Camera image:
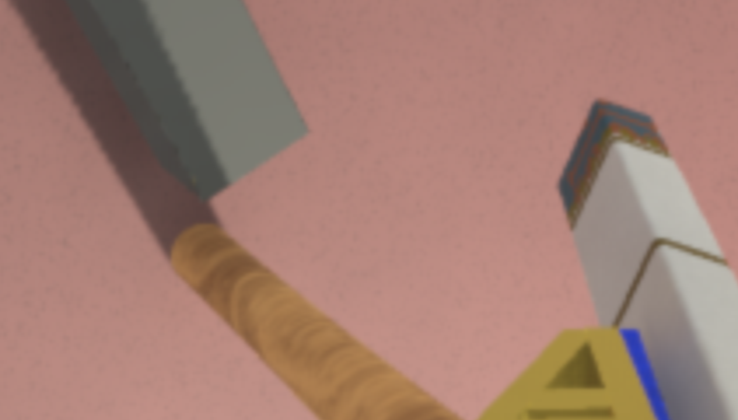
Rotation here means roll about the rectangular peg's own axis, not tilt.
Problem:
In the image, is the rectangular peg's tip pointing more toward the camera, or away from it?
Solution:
away
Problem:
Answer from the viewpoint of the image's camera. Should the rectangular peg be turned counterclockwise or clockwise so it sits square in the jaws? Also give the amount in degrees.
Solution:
counterclockwise, 21°
